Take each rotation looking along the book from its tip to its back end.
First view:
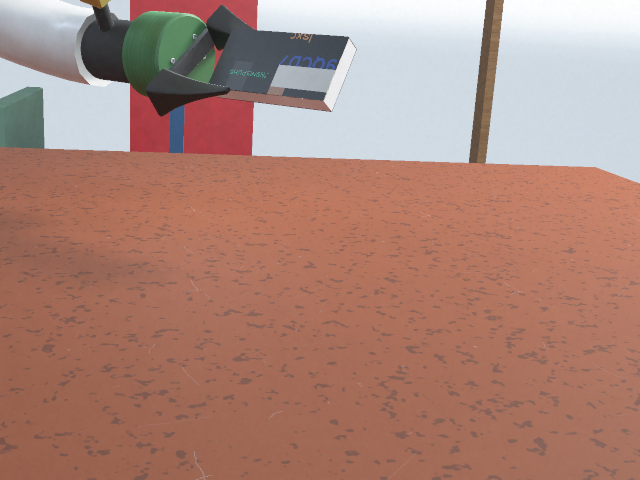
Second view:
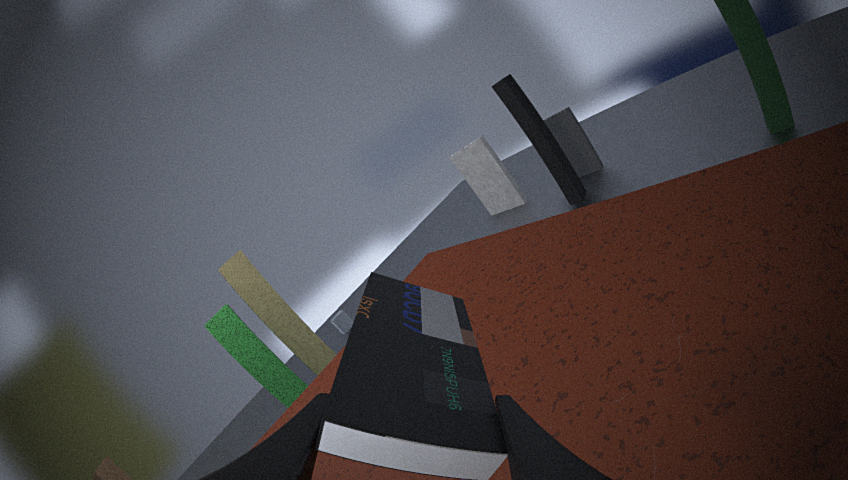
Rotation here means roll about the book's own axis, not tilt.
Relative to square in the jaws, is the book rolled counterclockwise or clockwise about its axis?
counterclockwise
